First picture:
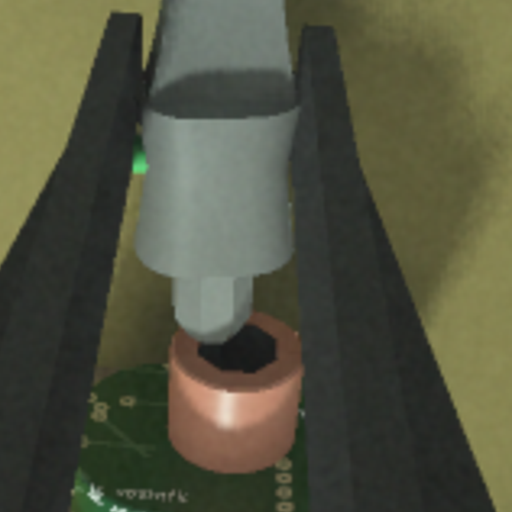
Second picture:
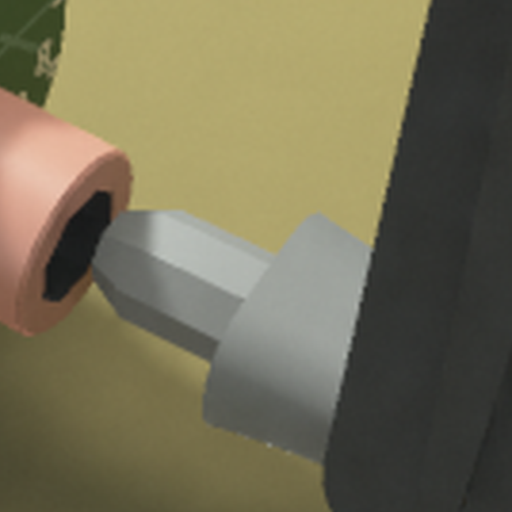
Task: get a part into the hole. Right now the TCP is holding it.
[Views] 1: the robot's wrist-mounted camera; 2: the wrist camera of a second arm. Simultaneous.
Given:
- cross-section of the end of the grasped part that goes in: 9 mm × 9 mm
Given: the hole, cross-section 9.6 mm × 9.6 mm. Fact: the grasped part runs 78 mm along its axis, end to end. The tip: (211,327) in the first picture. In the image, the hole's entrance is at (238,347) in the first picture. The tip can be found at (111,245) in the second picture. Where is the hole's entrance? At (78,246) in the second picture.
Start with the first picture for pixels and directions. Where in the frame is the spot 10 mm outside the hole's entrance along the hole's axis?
(243,284)

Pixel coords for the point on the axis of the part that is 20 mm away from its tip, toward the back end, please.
(215,199)

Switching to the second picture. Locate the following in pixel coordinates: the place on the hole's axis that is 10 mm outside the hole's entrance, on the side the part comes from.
(186,305)

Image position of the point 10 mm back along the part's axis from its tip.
(221,298)

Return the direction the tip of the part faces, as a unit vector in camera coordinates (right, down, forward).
[-0.82, -0.44, 0.37]

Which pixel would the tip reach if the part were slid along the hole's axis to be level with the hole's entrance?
(100,238)

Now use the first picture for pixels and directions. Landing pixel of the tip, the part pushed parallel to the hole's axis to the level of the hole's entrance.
(210,334)

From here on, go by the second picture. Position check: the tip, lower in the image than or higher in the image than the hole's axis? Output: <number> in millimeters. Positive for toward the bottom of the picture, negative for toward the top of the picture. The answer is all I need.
-1.3

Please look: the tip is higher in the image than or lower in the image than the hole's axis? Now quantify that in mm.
Higher, 1.3 mm

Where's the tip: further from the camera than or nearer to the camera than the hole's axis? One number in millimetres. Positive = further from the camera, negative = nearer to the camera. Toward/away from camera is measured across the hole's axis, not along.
3.8

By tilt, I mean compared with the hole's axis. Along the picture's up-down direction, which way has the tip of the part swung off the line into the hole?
Downward

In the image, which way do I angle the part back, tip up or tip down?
Tip up

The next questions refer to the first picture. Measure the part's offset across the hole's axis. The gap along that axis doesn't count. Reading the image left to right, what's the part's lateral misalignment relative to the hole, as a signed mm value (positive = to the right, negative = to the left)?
-3.4 mm

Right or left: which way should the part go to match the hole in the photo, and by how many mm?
Right, 3.4 mm
